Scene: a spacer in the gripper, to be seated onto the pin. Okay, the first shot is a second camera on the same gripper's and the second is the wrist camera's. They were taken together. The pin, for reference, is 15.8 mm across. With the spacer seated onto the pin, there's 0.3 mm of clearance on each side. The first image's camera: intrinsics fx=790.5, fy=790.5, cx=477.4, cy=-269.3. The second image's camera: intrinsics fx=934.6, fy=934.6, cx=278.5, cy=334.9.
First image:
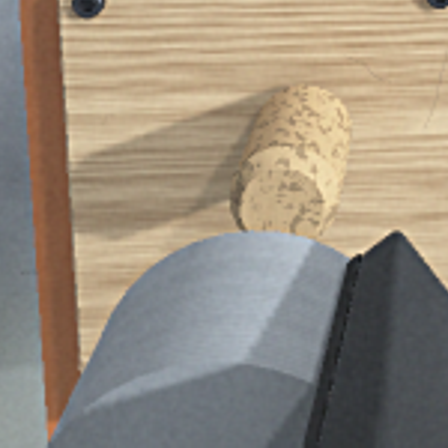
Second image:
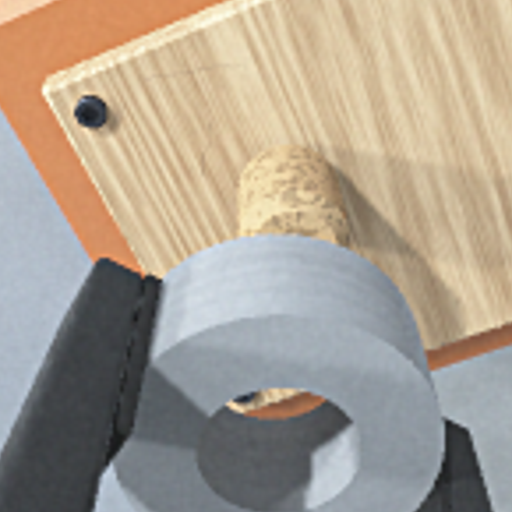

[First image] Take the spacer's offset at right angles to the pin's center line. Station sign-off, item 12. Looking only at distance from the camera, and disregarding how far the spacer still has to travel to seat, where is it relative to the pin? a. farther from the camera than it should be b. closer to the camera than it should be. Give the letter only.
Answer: b
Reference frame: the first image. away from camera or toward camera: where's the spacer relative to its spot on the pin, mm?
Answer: toward camera, 3.5 mm
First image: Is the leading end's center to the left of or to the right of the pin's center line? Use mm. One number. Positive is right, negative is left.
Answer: 2.0
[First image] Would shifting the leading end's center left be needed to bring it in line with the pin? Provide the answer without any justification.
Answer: Yes
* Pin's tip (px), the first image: x=281, y=207
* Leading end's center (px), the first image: x=255, y=373
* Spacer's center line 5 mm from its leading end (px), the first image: x=244, y=419
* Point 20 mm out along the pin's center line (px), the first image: x=248, y=327
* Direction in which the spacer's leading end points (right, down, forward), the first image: [-0.05, -0.10, 0.99]
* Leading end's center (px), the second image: x=274, y=362
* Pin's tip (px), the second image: x=294, y=249
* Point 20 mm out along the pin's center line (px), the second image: x=302, y=329
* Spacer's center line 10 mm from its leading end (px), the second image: x=277, y=419
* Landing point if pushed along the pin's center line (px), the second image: x=267, y=239
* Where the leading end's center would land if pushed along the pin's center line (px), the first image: x=301, y=188
